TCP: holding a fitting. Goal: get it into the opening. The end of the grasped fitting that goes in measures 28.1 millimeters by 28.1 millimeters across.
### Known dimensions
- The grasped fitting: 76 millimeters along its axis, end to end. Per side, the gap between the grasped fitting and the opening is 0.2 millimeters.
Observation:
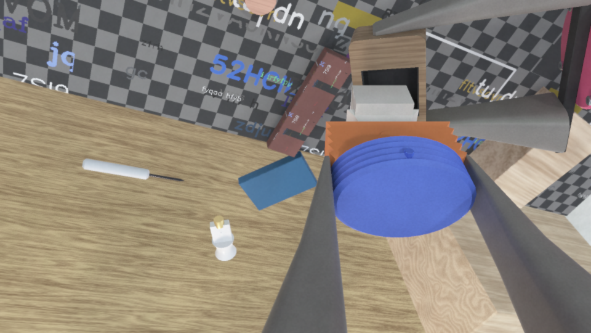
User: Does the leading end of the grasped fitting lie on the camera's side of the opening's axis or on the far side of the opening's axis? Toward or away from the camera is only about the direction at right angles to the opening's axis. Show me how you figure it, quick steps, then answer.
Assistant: Tip at (375, 107), opening at (390, 93)
Gap along the axis ≈ 12.3 mm
Pushed straight in, it lands at (377, 96)
Its miss has a component of 4.1 px away from the camera
Scale that way ≈ 1.58 px/mm
Offset = 4.1 / 1.58 = 2.6 mm
Answer: Far side

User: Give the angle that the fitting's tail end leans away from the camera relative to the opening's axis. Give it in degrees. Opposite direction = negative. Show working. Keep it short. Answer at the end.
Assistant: Tip at (375, 107)
50 mm back along its center line: (392, 163)
If it were straight, that would be at (365, 165)
The difference has a component of 4.0 px towards the camera
At about 1.73 px/mm, that's 4.0 / 1.73 = 2.3 mm
Its tail end leans asin(2.3 / 50) = 3° that way, so its tip points away from the camera
Answer: -3

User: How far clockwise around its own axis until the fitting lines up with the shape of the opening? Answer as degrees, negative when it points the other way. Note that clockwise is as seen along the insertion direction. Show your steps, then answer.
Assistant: Across its tip, its midline runs from (351, 107) to (400, 107)
Matched to the opening, that would run from (351, 111) to (400, 103)
So it's rolled about 11° clockwise
Answer: -11

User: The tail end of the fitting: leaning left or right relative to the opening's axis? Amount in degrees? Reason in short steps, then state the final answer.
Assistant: Tip at (375, 107)
50 mm back along its center line: (392, 163)
If it were straight, that would be at (365, 165)
The difference has a component of 26.0 px right
At about 2.26 px/mm, that's 26.0 / 2.26 = 11.5 mm
Its tail end leans asin(11.5 / 50) = 13° that way, so its tip points left
Answer: Right, 13°

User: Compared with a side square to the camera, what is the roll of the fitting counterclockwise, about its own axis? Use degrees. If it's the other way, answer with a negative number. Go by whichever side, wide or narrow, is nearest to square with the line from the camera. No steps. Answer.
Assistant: -20

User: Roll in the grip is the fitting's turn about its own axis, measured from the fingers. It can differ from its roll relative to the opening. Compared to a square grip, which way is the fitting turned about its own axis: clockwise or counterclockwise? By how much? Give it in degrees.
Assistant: 0°
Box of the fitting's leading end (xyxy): [349, 85, 404, 128]
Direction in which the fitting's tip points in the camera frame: [0.00, -0.60, 0.80]
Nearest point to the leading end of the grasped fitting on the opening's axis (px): (389, 105)
